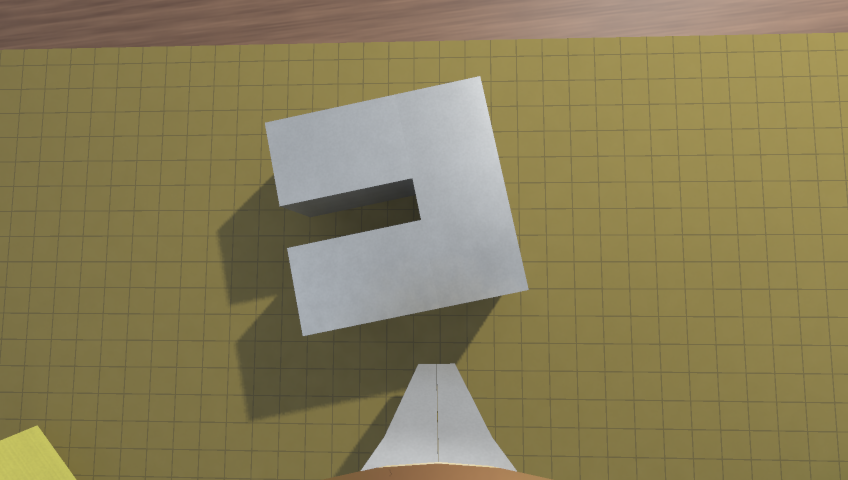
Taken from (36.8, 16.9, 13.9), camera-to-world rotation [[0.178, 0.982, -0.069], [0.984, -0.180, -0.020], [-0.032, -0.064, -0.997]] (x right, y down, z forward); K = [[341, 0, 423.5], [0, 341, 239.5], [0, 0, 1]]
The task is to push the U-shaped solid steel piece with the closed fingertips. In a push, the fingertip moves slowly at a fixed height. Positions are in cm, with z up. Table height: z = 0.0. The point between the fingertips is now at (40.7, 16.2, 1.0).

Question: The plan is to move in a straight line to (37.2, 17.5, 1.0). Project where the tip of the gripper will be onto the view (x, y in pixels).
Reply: (452, 269)

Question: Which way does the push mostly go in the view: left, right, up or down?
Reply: up

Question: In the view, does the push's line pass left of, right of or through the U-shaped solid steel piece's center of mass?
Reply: Right of it

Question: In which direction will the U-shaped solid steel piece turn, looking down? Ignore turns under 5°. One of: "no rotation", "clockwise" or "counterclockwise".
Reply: counterclockwise

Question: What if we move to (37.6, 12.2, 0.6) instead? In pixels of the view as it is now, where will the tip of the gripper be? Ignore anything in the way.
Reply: (321, 304)

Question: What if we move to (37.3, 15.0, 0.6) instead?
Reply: (390, 283)
